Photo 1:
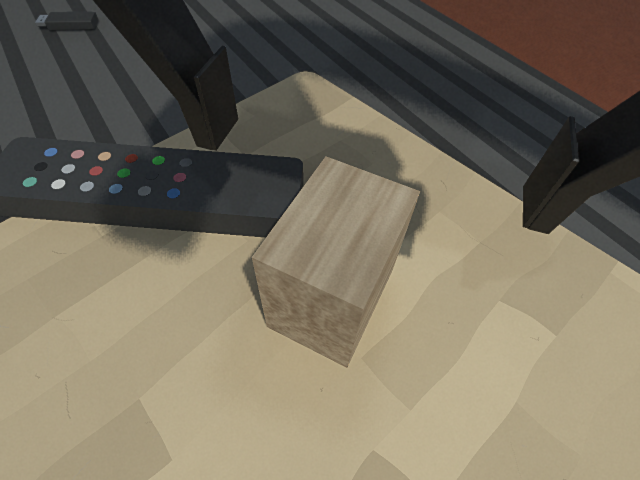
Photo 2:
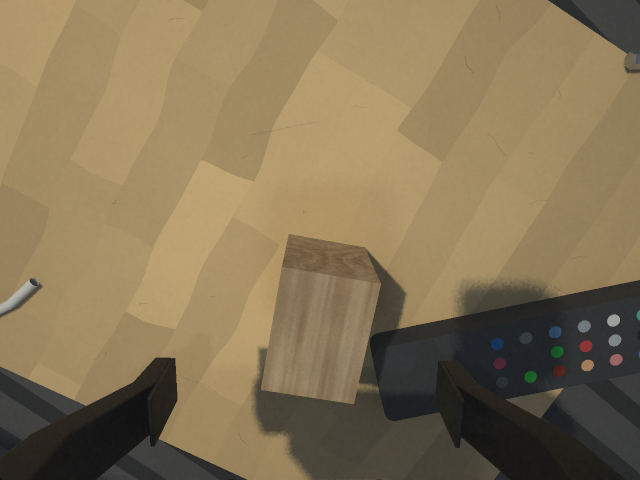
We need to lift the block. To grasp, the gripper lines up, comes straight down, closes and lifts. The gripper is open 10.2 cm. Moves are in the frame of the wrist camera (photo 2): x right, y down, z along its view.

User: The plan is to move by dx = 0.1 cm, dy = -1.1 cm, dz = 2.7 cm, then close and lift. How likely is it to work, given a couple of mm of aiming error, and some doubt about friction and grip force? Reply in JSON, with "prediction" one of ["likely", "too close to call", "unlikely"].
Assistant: {"prediction": "likely"}

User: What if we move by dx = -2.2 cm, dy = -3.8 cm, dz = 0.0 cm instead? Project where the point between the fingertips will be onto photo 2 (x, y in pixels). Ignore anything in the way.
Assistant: (251, 283)

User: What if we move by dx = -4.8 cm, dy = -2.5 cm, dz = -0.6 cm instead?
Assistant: (180, 319)

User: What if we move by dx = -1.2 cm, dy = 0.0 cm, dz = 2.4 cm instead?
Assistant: (281, 363)

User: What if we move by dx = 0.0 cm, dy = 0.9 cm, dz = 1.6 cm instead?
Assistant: (308, 388)

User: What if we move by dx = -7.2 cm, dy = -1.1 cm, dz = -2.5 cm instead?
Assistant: (93, 369)

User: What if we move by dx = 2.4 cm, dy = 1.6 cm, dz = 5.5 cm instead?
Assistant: (357, 379)

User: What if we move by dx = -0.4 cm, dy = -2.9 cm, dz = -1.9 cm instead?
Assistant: (293, 314)

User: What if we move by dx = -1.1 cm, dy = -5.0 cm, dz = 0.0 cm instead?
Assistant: (278, 253)
